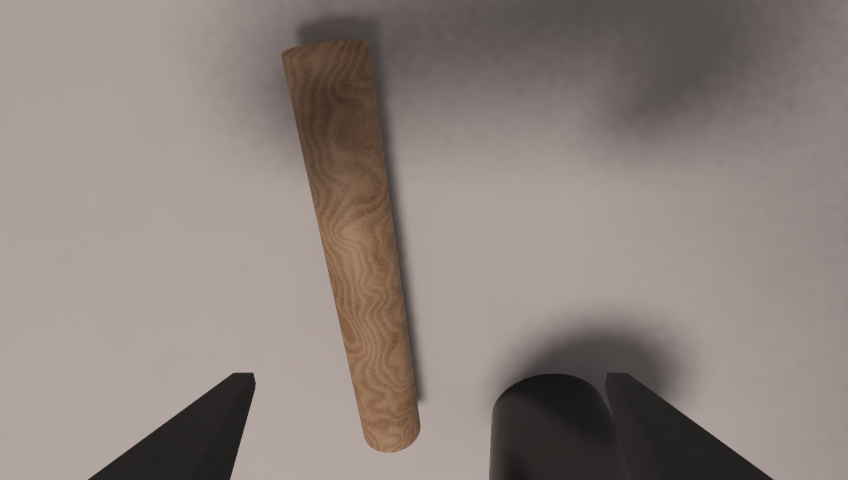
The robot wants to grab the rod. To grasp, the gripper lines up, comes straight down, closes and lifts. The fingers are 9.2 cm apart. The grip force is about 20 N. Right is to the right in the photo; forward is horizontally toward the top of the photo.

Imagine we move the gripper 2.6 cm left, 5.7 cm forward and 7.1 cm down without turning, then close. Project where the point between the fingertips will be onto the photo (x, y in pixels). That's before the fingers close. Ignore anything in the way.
(349, 88)

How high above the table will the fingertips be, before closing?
1.7 cm

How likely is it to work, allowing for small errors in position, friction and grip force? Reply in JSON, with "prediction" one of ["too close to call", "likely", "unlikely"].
{"prediction": "too close to call"}
